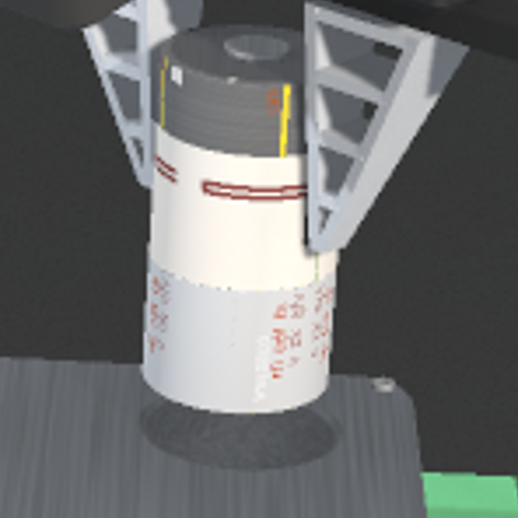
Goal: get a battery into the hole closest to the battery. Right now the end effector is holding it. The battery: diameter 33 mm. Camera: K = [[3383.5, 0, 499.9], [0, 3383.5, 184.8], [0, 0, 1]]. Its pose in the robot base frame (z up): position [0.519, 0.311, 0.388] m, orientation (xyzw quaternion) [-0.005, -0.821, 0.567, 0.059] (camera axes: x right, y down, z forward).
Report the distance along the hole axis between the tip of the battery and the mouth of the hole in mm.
8.8 mm

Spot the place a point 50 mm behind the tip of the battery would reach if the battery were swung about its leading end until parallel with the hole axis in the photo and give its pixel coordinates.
[253, 112]

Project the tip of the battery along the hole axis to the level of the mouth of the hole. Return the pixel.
[232, 421]

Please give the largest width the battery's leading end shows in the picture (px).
184 px

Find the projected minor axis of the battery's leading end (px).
75 px

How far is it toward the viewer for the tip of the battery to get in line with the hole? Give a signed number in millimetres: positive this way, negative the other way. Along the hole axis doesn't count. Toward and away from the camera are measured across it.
1.7

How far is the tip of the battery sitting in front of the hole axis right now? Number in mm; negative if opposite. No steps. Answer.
-1.7

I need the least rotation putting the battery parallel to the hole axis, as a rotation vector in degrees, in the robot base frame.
[0, 0, 0]

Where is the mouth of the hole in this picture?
[240, 425]

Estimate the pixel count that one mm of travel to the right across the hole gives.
5.6

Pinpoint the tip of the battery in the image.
[235, 376]

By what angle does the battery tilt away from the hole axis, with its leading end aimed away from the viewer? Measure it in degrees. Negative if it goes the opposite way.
0

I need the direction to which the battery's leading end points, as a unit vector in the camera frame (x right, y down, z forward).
[-0.09, 0.93, 0.35]

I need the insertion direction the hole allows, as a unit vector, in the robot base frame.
[0.00, 0.00, -1.00]

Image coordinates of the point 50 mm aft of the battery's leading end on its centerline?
[253, 112]

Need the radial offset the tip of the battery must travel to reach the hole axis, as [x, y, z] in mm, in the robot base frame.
[-1.6, 1.7, 0.0]

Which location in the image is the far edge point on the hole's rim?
[243, 387]

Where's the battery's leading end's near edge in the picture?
[232, 415]
